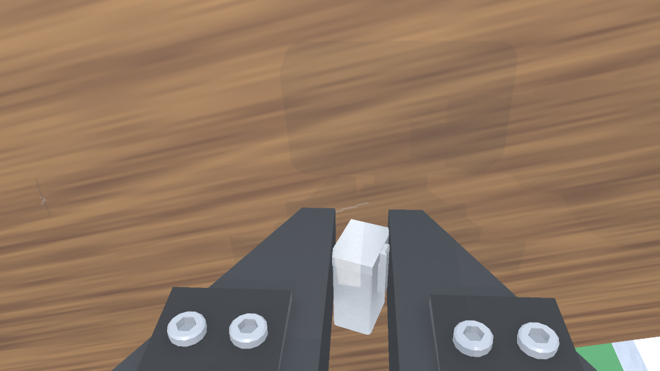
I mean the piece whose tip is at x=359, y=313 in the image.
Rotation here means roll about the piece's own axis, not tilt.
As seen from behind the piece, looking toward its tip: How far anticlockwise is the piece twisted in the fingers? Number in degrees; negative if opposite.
-18.8
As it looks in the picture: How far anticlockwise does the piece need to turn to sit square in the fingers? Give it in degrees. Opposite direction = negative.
+18.8
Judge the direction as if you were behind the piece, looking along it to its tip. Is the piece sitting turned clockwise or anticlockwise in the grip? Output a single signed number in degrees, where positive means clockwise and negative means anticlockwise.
+18.8
